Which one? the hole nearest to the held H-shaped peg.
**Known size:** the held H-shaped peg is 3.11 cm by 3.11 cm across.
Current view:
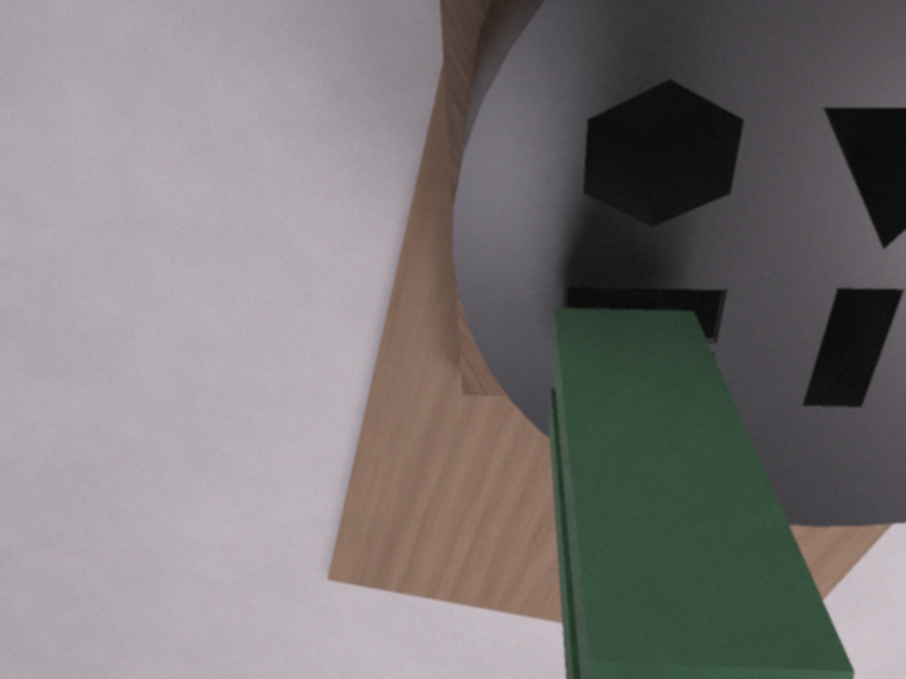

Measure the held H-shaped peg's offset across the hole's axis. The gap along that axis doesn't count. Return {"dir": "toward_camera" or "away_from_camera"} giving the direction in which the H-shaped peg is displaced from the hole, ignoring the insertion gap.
{"dir": "toward_camera"}
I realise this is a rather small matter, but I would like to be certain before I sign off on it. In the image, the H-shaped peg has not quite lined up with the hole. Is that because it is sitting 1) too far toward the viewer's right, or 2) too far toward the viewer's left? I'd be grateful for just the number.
2
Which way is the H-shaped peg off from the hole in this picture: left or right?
left
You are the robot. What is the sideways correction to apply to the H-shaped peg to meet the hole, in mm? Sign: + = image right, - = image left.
+4.9 mm
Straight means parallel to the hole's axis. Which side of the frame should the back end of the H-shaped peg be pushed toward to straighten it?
Left
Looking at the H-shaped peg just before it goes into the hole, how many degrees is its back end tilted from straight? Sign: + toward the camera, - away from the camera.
+19°
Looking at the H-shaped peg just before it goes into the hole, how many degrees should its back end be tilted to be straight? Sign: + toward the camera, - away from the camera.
-19°
